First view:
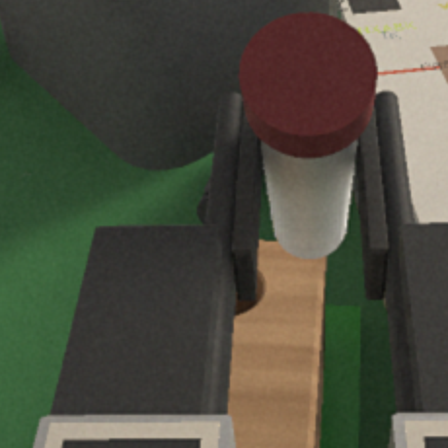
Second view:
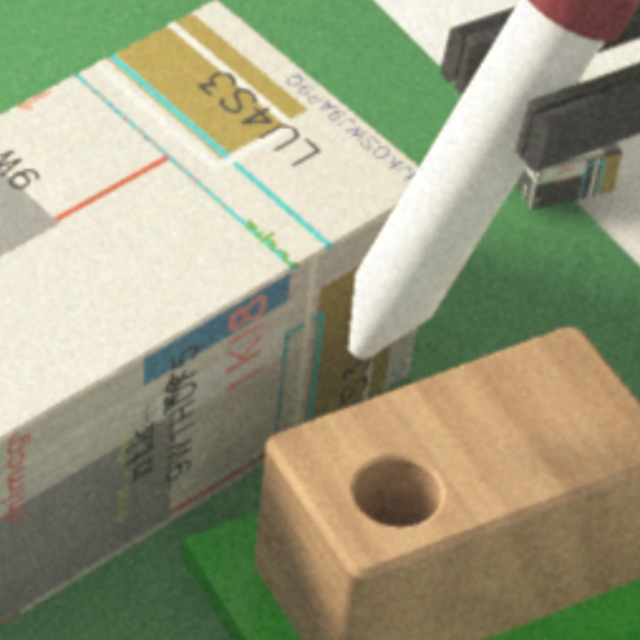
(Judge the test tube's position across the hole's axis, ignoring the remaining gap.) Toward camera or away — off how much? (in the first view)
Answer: 3 mm toward the camera.
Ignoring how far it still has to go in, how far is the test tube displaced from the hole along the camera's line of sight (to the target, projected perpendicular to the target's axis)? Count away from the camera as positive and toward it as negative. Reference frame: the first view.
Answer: -3 mm
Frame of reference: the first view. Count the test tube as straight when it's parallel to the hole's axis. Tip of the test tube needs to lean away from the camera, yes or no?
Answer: No
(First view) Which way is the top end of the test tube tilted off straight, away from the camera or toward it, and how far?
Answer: Toward the camera, 27 degrees
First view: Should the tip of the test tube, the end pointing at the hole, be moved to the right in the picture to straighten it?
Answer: No
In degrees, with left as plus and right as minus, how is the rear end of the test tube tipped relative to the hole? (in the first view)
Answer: +2°
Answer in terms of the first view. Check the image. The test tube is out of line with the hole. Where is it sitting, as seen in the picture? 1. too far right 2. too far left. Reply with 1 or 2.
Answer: 1
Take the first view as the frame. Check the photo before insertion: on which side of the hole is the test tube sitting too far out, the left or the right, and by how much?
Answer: The right, 17 mm
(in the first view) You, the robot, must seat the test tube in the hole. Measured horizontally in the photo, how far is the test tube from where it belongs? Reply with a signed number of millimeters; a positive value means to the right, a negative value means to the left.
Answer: +17 mm
